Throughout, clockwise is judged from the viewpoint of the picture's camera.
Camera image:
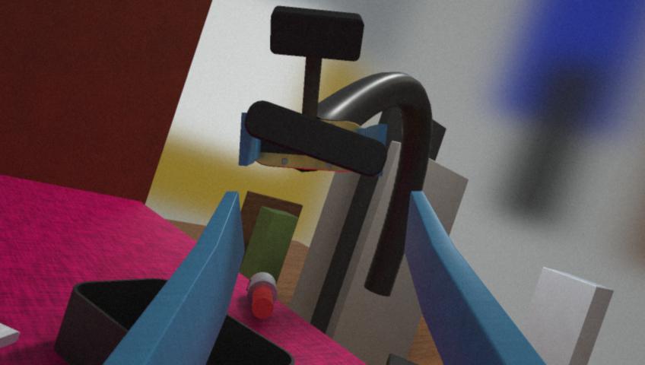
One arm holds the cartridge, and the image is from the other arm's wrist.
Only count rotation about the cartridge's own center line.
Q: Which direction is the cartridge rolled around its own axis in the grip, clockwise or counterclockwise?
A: Clockwise
